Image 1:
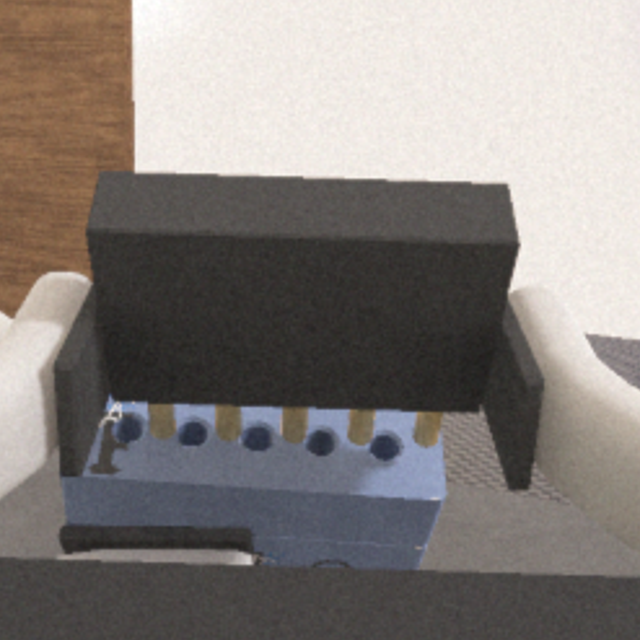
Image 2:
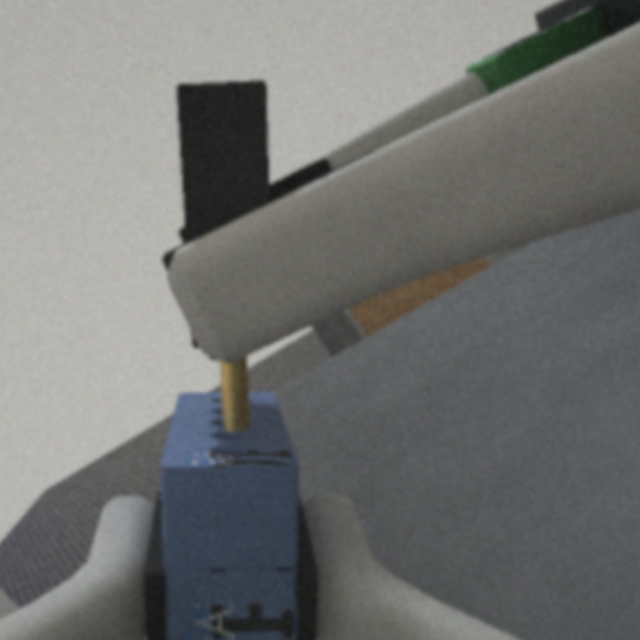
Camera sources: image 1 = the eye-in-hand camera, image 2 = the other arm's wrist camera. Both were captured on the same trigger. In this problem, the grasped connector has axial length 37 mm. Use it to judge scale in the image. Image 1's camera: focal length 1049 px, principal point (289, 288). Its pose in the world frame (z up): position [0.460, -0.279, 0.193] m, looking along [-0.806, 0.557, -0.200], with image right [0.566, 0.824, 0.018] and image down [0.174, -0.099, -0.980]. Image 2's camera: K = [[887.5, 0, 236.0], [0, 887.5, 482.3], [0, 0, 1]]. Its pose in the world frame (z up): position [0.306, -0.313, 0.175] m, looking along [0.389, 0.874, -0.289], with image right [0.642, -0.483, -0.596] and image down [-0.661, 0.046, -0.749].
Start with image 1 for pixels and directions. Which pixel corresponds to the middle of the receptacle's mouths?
(256, 436)

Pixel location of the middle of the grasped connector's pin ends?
(294, 433)

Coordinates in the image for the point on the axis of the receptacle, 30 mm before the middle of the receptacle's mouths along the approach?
(275, 272)

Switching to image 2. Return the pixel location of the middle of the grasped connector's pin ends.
(234, 395)

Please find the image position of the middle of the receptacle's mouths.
(227, 422)

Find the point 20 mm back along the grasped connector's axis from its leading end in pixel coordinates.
(226, 242)

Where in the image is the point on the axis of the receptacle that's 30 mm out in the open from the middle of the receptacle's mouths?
(225, 179)

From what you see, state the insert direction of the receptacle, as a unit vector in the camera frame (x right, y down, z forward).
[0.01, 0.96, 0.27]

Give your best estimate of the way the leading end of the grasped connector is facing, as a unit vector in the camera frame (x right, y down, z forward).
[0.04, 0.94, 0.33]

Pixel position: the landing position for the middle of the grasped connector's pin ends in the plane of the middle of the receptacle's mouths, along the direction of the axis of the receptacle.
(234, 415)

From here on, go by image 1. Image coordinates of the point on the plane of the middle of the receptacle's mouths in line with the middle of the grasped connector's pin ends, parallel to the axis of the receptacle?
(292, 445)

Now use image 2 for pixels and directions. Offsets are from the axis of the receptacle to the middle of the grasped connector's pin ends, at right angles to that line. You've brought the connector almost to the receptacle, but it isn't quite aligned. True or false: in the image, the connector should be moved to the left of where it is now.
True

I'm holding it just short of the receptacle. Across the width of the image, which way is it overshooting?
To the right.

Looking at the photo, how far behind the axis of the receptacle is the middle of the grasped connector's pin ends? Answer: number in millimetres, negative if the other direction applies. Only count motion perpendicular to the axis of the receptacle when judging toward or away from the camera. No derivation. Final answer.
+4

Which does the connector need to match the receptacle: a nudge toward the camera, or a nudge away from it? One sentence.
It needs a nudge toward the camera.

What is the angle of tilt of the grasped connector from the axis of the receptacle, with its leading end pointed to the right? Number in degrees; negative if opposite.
+2.2

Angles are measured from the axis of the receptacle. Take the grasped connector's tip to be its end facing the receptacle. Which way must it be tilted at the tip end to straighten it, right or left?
left

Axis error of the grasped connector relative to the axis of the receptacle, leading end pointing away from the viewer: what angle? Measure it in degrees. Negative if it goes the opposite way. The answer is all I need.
+3.9

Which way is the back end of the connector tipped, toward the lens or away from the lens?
Toward the lens

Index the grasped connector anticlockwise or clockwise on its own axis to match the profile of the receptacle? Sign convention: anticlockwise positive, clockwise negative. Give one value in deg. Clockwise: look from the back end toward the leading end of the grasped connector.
0.0

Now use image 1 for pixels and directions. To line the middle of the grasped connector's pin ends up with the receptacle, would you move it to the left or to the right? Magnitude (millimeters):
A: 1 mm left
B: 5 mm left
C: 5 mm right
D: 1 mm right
B

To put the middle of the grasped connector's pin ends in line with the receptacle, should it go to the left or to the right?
Left

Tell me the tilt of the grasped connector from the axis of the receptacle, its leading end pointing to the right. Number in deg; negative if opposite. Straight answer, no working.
+4.0

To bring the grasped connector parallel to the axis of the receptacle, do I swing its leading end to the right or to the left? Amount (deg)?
4.0° left
